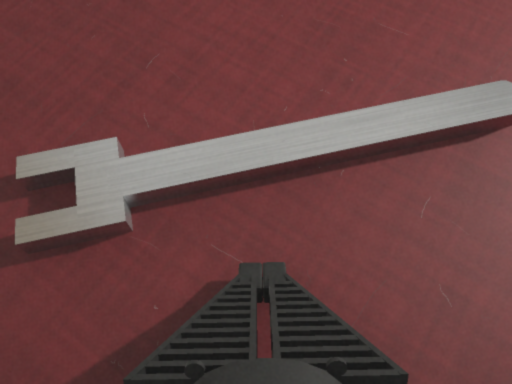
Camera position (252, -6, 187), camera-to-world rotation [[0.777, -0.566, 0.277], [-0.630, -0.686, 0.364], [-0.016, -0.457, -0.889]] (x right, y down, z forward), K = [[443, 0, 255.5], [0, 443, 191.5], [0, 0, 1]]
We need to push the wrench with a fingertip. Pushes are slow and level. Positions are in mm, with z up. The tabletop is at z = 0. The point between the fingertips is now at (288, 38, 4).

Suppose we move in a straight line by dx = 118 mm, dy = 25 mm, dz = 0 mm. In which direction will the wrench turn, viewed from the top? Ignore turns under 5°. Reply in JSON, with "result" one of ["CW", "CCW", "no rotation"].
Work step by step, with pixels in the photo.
The push goes from (262, 269) to (407, 93).
In the photo, it goes mostly up.
The center of mass is at (258, 155).
The push's line passes right of the center of mass.
Pushing up, right of the center of mass, turns it counterclockwise.
Answer: {"result": "CCW"}
